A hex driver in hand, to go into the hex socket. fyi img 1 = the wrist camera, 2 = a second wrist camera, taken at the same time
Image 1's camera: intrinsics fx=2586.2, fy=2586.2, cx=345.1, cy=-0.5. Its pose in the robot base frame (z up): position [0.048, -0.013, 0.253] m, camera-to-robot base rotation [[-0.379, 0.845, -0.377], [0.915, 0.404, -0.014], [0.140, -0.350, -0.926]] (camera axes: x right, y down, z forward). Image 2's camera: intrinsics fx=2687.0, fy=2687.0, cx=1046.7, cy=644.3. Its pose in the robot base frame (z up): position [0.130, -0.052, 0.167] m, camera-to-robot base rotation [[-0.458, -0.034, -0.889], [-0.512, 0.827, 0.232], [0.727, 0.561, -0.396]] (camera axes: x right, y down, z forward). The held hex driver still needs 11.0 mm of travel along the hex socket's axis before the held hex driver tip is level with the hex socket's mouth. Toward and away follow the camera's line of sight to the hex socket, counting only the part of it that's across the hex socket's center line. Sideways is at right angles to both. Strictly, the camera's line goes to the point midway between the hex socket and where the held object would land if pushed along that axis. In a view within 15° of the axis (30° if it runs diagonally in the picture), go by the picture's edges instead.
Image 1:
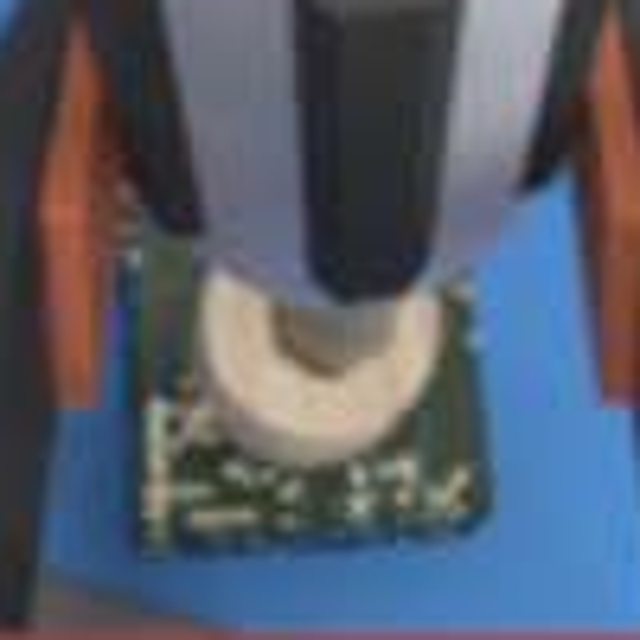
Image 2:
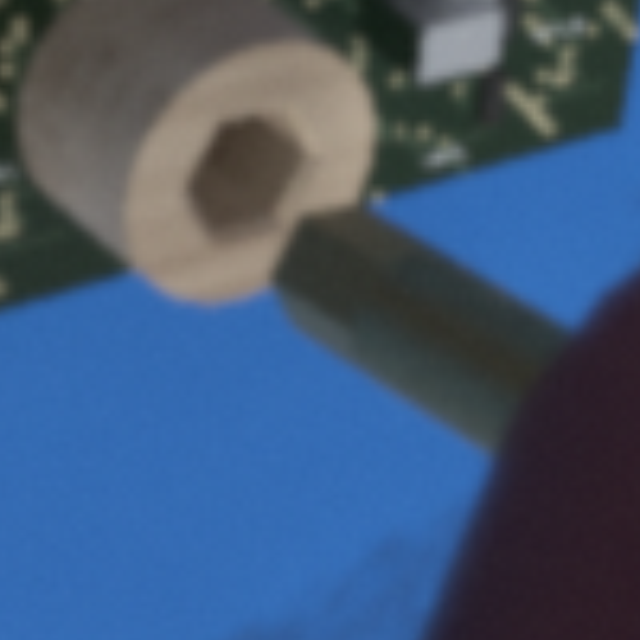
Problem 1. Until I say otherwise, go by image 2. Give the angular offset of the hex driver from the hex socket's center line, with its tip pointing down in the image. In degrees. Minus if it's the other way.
+5.3

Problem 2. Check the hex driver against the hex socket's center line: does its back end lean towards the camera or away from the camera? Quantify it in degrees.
6.2° towards

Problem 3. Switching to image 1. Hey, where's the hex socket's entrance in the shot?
x=322, y=320

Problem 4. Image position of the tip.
x=342, y=316

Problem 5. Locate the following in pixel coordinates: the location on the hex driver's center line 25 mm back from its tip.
x=342, y=243

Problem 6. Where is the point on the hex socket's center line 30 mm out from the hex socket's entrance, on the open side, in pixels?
x=373, y=228

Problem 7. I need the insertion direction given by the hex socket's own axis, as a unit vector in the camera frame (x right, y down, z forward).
[-0.14, 0.35, 0.93]

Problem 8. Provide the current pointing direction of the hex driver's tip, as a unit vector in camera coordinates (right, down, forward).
[0.00, 0.33, 0.94]

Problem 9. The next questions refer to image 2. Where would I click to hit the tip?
x=321, y=262

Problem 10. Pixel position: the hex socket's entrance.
x=253, y=175

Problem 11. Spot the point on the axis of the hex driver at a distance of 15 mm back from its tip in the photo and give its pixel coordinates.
x=460, y=348

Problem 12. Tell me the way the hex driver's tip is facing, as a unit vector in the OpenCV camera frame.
[-0.75, -0.45, 0.48]

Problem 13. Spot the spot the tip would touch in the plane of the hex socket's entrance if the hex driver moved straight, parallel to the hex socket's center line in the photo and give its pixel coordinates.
x=225, y=184

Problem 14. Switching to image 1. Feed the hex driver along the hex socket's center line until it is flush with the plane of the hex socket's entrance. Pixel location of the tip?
x=325, y=346
